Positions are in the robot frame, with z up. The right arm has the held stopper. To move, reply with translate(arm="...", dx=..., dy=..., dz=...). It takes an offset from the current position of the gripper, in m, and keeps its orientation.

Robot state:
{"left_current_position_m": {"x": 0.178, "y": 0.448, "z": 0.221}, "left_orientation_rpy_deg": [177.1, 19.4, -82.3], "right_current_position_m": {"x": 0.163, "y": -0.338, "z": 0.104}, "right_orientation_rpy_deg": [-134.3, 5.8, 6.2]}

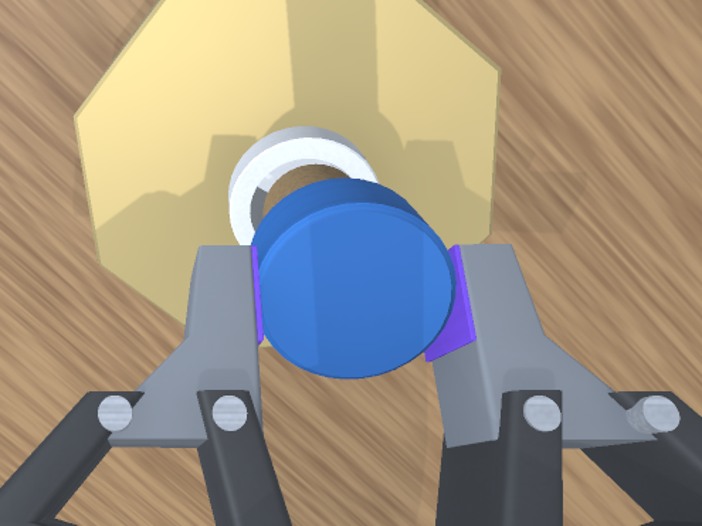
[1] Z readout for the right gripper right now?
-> 0.104 m
